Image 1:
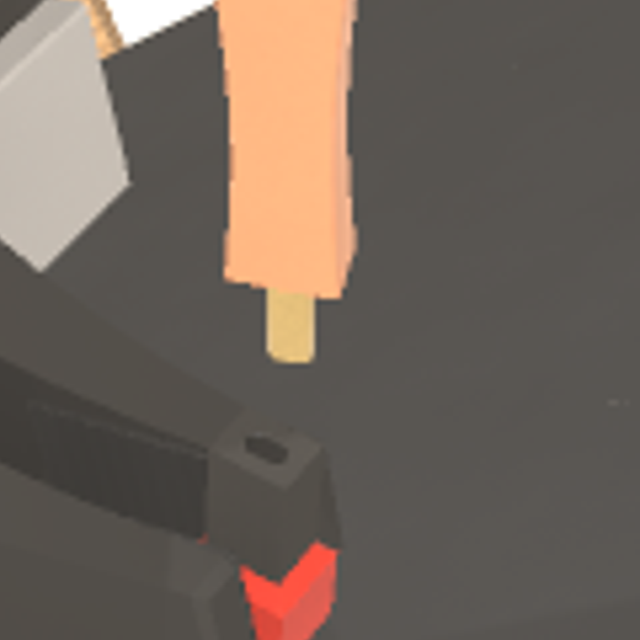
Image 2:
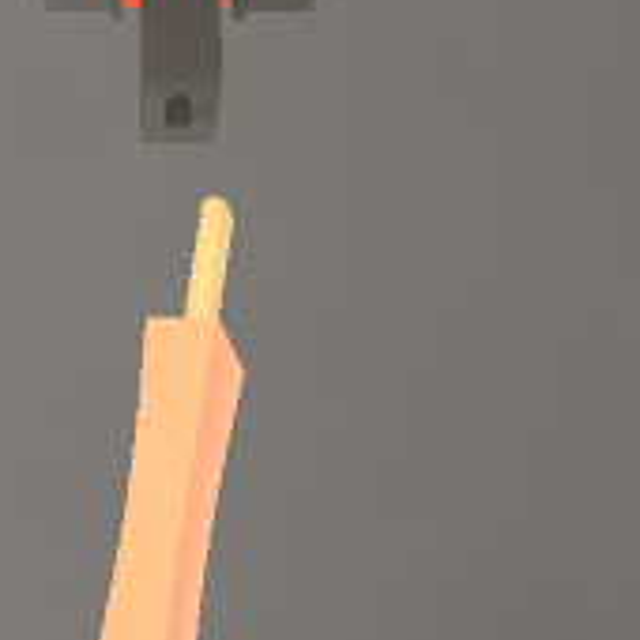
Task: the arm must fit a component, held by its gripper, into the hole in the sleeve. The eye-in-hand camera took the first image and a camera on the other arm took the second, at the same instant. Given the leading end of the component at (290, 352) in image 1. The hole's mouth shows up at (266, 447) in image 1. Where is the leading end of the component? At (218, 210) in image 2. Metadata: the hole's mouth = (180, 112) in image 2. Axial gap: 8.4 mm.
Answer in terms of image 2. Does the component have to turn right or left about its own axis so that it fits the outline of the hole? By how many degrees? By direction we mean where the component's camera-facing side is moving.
Can't tell exactly from this view: probably between 1° left and 28° right. A closer look or another angle would help.

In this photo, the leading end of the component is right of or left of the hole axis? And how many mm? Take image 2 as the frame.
right, 2.7 mm

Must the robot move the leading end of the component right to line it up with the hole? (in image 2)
no

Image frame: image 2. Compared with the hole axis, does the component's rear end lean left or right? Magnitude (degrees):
left, 9°

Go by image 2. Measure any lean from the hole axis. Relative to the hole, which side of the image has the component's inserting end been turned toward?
Right
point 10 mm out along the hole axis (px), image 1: (271, 358)
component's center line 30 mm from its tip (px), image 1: (288, 76)
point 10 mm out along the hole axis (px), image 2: (182, 229)
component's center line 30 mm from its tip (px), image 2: (158, 586)
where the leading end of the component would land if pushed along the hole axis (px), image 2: (215, 113)
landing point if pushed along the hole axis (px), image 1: (285, 426)

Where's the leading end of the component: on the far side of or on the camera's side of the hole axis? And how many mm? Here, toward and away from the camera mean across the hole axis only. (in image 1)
far side, 2.4 mm

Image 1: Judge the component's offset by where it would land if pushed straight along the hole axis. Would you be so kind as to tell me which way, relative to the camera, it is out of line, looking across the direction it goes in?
Away from the camera

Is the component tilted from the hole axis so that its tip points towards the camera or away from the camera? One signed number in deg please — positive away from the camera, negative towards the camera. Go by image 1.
9
